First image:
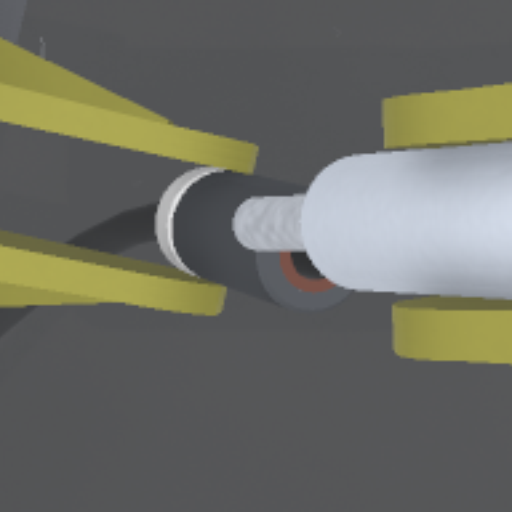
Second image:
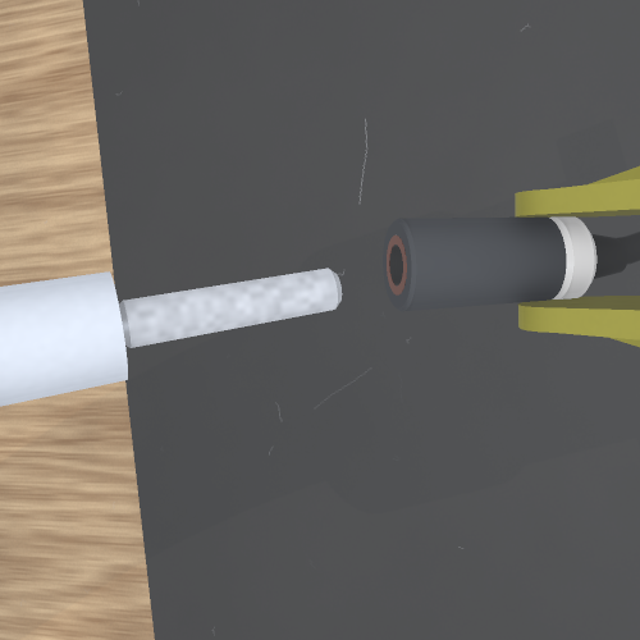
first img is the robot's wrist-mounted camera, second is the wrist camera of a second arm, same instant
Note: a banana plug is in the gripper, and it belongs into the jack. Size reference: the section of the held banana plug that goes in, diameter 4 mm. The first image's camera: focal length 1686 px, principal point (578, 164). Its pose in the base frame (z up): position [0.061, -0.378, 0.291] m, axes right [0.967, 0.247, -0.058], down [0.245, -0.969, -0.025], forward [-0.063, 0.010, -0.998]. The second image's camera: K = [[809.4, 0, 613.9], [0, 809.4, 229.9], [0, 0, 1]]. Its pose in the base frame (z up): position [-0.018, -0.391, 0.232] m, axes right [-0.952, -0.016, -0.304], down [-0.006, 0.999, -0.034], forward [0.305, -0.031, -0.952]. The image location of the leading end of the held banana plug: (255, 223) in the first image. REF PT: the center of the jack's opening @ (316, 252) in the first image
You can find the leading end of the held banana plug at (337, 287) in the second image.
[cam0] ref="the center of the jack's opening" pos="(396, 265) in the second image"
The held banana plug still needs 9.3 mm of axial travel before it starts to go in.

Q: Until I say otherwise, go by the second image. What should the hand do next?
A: Swing the banana plug's tail end 7 deg up in the image and 2 deg away from the camera, pivoting on its tip. Shift the banana plug 2.0 mm up in the image and 10.2 mm away from the camera. Then guide it straight in.
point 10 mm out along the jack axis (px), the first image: (373, 268)
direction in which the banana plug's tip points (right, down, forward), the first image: [-0.56, 0.03, 0.83]
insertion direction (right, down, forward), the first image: [-0.57, -0.09, 0.82]
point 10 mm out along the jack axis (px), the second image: (303, 269)
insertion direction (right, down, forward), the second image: [0.83, -0.02, 0.56]
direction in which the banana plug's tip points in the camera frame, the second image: [0.80, -0.13, 0.59]
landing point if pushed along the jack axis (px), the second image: (430, 282)
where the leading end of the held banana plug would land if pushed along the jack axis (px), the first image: (207, 210)
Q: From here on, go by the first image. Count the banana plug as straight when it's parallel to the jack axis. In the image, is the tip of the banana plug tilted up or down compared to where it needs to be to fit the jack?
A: down
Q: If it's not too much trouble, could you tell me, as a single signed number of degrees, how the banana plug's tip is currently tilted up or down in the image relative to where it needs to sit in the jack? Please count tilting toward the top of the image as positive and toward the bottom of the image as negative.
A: -6°
